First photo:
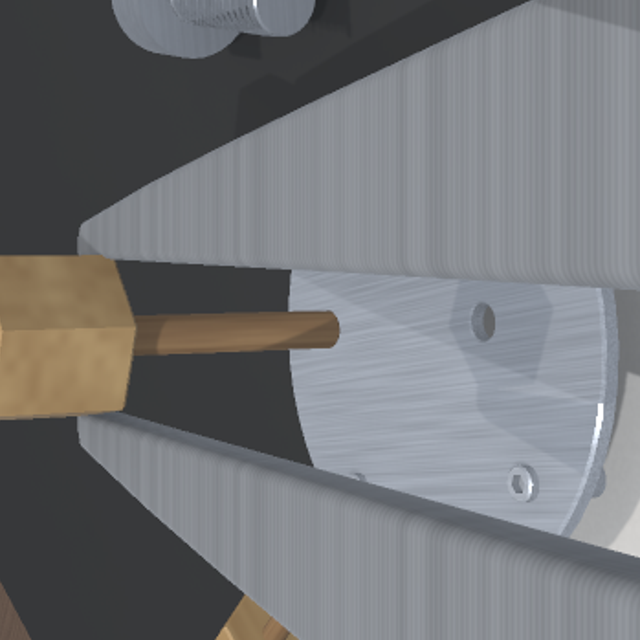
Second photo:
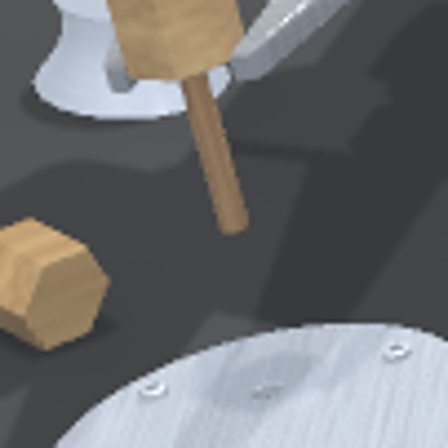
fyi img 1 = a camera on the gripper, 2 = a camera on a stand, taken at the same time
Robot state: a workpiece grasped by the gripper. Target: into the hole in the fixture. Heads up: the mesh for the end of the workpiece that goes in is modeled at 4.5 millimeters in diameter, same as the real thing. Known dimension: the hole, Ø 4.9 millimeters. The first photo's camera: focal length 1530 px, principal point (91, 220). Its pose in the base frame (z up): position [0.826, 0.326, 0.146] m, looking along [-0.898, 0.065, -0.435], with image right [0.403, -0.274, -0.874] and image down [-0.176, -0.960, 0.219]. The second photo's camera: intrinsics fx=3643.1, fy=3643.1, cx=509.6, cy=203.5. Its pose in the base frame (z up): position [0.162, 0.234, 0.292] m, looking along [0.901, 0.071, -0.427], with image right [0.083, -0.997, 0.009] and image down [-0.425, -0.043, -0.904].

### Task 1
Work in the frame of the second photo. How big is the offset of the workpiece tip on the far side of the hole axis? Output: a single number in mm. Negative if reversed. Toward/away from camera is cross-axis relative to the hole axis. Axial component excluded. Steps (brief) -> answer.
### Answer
The second photo: tip at (235, 227), hole at (267, 391)
The first photo: tip at (330, 329), hole at (481, 322)
Let g be the gap along the axis, d the offset away from the second photo's camera, and s the offset to the right in the second photo
s ≈ 2.2 mm
In the second photo it looks 26.0 mm out along the axis: 0.9 g + 0.43 d = 26.0
In the first photo it looks 17.5 mm out along the axis: 0.78 g - 0.58 d - 0.22 s = 17.5
Solving: g = 26.6 mm, d = 4.8 mm
So: +4.8

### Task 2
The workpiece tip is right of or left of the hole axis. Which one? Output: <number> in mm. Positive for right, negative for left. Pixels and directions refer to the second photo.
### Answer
+2.2

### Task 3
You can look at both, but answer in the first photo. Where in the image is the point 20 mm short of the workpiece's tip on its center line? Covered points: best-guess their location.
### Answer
(180, 334)

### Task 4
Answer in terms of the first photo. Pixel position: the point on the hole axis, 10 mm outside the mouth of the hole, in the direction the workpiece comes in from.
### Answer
(418, 324)

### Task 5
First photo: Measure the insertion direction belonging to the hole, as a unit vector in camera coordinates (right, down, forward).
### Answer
[0.91, 0.00, 0.41]

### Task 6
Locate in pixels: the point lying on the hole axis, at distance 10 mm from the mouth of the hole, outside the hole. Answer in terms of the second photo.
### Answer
(251, 336)

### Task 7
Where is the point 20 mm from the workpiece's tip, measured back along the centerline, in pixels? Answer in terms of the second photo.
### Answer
(203, 113)

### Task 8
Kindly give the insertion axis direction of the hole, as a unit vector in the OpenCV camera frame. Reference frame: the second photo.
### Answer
[0.22, 0.89, 0.40]

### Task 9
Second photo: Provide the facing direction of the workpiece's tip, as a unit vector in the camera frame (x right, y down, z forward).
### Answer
[0.22, 0.88, 0.42]

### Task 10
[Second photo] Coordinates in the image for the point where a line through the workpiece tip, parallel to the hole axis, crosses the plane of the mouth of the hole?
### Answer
(276, 375)

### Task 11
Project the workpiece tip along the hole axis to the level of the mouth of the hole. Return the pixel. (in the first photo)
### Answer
(508, 323)

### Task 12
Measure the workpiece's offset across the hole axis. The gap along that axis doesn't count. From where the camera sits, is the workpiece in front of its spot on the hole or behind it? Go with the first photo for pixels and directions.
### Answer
in front

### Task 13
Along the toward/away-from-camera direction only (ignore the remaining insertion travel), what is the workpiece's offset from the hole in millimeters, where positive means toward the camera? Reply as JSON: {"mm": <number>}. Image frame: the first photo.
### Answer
{"mm": 5.3}
